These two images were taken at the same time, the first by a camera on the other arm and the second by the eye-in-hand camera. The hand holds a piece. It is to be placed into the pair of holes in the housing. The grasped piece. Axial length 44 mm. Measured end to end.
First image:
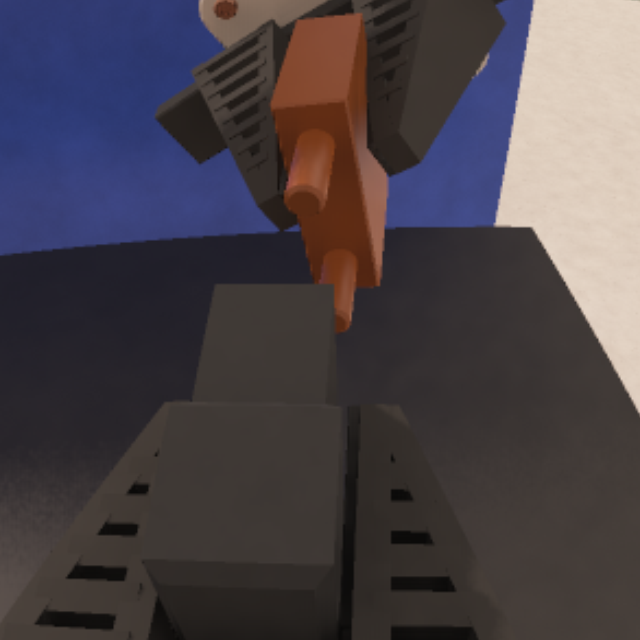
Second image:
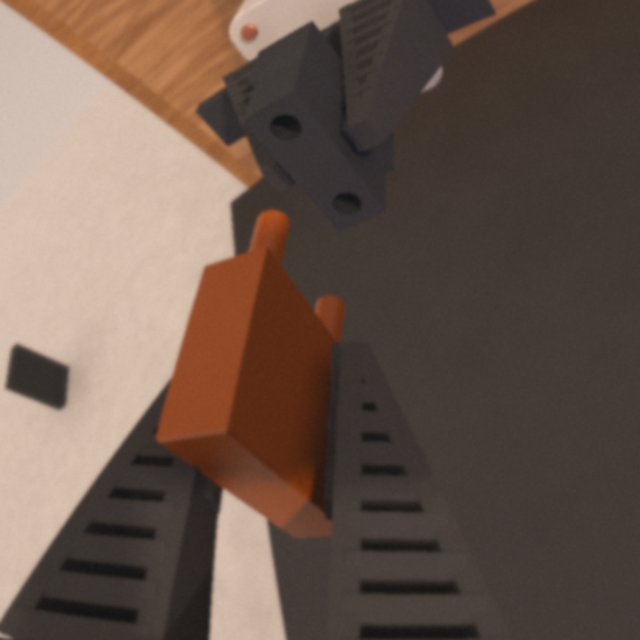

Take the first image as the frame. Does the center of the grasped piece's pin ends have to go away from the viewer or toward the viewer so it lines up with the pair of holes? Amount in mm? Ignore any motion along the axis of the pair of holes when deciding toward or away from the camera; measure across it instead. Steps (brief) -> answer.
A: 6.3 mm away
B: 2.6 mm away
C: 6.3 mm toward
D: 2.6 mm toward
The first image: tip at (319, 267), pair of holes at (285, 392)
The second image: tip at (304, 263), pair of holes at (317, 167)
Let g be the gap along the axis, d the offset away from the first image's camera, and s the offset to the right in the first image
s ≈ 2.6 mm
In the first image it looks 17.7 mm out along the axis: 0.78 g - 0.63 d + 0.01 s = 17.7
In the second image it looks 17.4 mm out along the axis: 0.58 g + 0.55 d + 0.6 s = 17.4
Solving: g = 24.8 mm, d = 2.6 mm
Final answer: D
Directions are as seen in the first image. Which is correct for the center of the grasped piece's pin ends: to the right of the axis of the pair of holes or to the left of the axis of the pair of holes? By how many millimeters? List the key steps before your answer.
Tip at (319, 267), pair of holes at (285, 392)
Gap along the axis ≈ 24.9 mm
Pushed straight in, it lands at (306, 407)
Its miss has a component of 22.3 px to the right
Scale that way ≈ 8.49 px/mm
Offset = 22.3 / 8.49 = 2.6 mm
Final answer: Right, 2.6 mm
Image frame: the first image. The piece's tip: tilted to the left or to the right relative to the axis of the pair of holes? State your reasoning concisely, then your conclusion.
Tip at (319, 267)
30 mm back along its center line: (338, 147)
If it were straight, that would be at (330, 147)
The difference has a component of 7.5 px to the right
At about 6.11 px/mm, that's 7.5 / 6.11 = 1.2 mm
Its tail end leans asin(1.2 / 30) = 2° that way, so its tip points to the left
Final answer: Left
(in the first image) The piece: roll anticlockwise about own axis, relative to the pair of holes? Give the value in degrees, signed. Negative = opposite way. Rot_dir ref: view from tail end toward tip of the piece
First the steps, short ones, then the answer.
Across its tip, its midline runs from (300, 268) to (337, 266)
Matched to the pair of holes, that would run from (300, 266) to (337, 268)
So it's rolled about 8° clockwise
Final answer: -8
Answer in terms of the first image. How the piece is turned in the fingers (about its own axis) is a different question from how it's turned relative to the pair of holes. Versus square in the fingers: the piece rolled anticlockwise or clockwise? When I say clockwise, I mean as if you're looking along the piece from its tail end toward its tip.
Anticlockwise
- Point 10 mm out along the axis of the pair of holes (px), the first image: (292, 330)
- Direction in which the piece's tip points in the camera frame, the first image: [-0.06, 0.83, -0.55]
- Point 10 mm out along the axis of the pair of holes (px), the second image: (313, 196)
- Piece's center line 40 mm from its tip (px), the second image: (270, 469)
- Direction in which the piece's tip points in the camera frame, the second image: [0.07, -0.86, 0.51]
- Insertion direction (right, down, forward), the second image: [0.03, -0.85, 0.53]
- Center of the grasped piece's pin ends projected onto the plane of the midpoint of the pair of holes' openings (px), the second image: (316, 181)
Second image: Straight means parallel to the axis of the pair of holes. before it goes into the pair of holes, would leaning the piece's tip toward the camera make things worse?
yes
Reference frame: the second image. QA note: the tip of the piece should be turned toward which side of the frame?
Left
